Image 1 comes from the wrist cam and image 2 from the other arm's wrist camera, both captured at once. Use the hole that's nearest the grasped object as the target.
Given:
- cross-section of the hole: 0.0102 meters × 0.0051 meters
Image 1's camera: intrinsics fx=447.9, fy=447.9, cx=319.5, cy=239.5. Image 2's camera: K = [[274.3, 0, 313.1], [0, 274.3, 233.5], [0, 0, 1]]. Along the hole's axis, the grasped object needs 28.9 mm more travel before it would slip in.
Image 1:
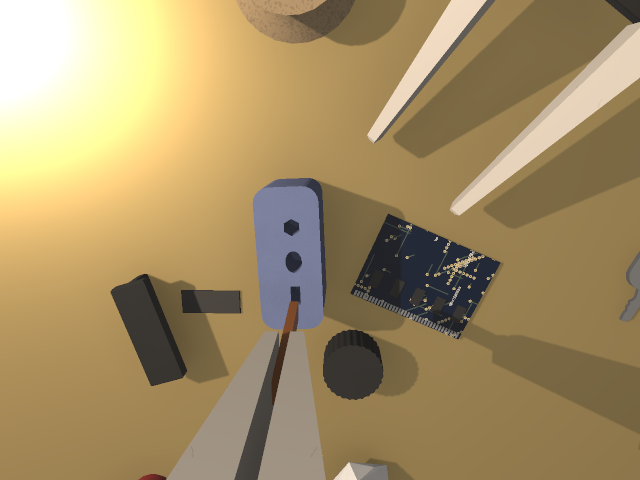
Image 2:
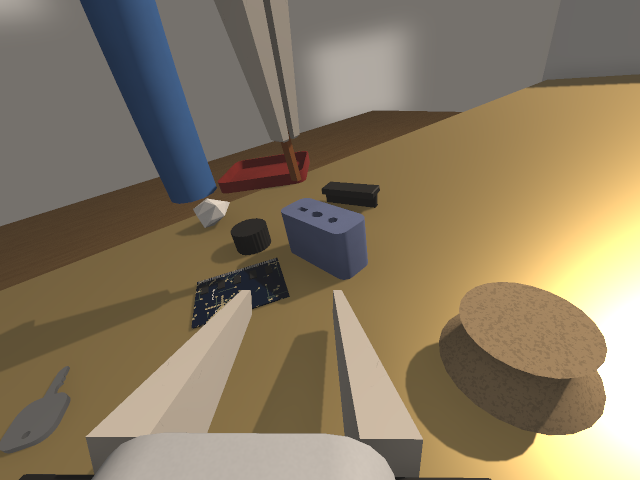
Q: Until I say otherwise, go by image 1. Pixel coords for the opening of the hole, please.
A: (295, 295)
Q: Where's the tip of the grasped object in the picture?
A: (294, 310)
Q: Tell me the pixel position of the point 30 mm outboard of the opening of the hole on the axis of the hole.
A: (289, 317)
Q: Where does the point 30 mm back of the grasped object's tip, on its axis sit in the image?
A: (286, 346)
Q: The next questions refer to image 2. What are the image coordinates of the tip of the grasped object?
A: (296, 180)
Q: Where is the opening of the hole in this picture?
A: (302, 209)
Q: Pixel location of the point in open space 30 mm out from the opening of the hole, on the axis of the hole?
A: (295, 177)
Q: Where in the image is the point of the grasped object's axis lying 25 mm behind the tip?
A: (287, 149)
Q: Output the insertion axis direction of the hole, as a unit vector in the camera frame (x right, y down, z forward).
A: [0.16, 0.84, 0.52]
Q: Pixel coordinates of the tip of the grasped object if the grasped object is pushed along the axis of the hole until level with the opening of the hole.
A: (303, 211)
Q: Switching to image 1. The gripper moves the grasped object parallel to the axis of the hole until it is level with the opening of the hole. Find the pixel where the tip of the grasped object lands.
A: (300, 289)
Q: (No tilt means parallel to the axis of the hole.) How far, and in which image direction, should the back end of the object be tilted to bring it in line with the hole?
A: 1.9° to the left
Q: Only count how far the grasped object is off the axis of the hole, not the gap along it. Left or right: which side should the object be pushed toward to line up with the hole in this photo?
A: left
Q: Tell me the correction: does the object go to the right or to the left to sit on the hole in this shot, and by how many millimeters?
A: To the left, 1.4 millimeters
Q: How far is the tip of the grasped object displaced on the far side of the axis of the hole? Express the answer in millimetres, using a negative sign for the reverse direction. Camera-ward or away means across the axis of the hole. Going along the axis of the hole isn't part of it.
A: -4.1
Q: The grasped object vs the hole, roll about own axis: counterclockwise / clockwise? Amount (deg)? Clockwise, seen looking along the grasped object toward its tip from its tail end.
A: Clockwise, 2.4°
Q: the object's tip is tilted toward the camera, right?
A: yes
